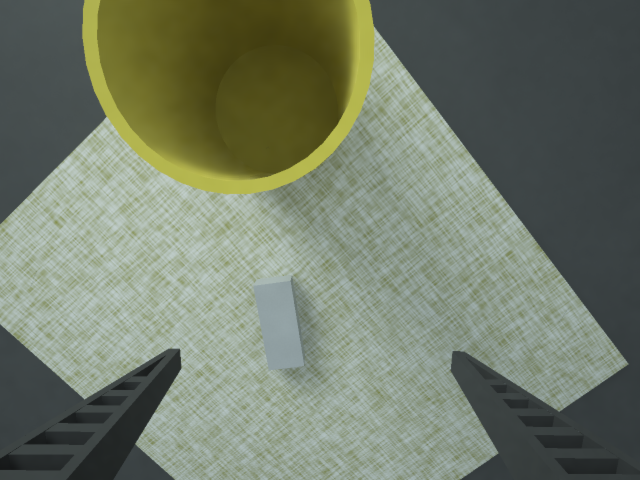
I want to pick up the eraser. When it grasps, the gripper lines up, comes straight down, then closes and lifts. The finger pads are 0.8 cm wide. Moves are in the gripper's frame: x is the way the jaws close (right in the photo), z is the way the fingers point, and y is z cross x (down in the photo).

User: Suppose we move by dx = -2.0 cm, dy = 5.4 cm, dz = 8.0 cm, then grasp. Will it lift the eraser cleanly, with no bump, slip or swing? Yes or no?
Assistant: No
